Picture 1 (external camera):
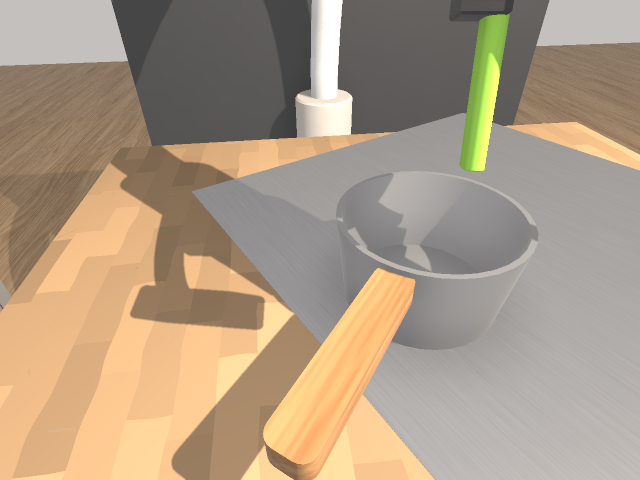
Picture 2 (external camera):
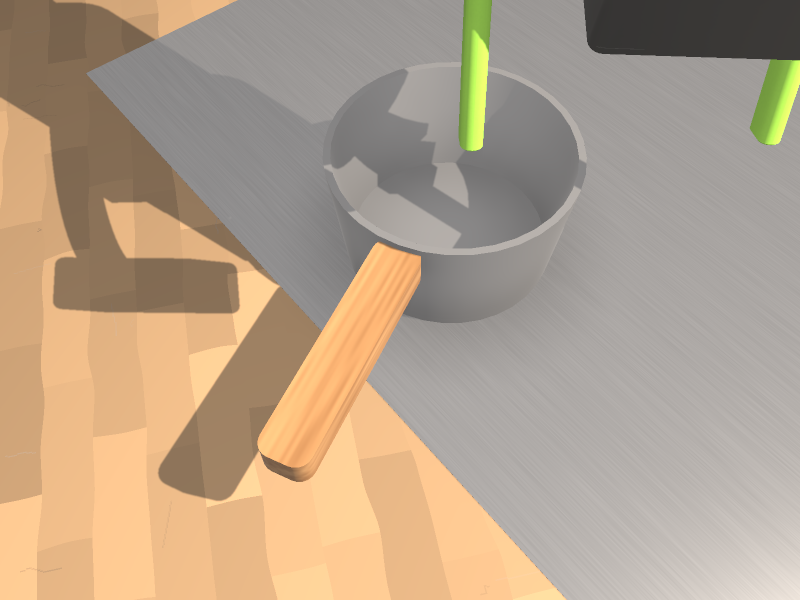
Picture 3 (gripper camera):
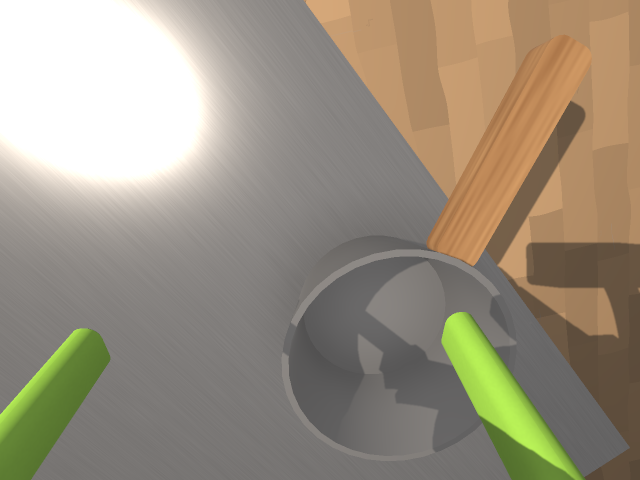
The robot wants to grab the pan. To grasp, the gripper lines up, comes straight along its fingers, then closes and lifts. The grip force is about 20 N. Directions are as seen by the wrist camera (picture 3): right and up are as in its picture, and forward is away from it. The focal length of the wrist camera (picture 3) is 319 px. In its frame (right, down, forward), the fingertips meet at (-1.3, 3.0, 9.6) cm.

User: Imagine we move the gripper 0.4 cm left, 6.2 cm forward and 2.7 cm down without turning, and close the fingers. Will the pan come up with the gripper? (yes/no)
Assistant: no
